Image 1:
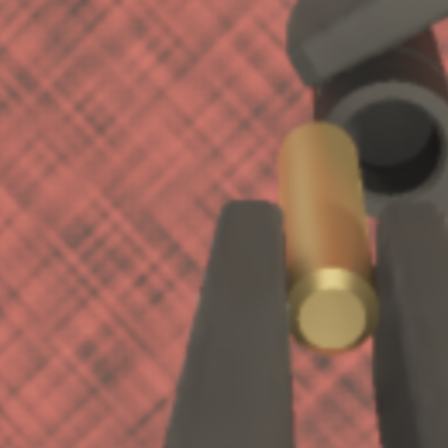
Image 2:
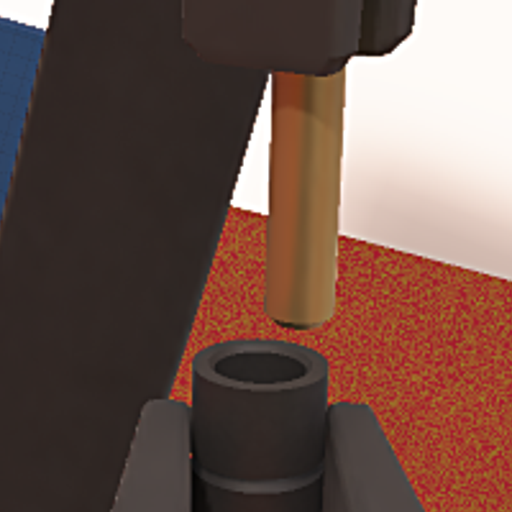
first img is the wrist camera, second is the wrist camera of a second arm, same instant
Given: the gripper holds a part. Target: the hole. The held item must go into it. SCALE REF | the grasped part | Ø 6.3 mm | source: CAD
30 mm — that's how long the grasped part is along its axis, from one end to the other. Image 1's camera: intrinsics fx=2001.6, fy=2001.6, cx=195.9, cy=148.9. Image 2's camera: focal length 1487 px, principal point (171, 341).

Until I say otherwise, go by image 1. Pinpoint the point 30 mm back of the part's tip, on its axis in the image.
(332, 317)
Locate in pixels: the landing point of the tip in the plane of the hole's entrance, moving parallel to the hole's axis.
(316, 145)
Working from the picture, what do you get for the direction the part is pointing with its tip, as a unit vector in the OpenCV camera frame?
[0.02, -0.35, 0.94]
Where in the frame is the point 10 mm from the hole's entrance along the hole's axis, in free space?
(400, 198)
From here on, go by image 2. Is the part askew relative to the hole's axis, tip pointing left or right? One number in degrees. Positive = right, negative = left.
0.0
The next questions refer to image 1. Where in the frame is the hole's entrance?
(391, 151)
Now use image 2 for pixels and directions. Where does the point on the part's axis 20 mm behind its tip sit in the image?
(308, 99)
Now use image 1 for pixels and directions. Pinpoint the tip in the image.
(317, 155)
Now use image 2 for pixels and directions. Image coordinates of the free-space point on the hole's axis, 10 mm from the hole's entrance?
(264, 253)
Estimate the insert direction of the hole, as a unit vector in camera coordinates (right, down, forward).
[-0.01, 0.93, 0.36]
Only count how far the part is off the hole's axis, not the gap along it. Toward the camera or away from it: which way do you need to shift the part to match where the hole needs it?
Toward
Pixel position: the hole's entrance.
(260, 363)
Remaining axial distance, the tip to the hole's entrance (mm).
2 mm
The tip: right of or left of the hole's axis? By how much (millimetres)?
right, 3 mm
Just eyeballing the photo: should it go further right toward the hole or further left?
It should go further left.
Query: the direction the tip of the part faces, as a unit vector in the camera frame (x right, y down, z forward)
[-0.01, 0.93, 0.36]
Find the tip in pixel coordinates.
(298, 321)
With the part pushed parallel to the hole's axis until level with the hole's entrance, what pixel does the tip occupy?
(297, 343)
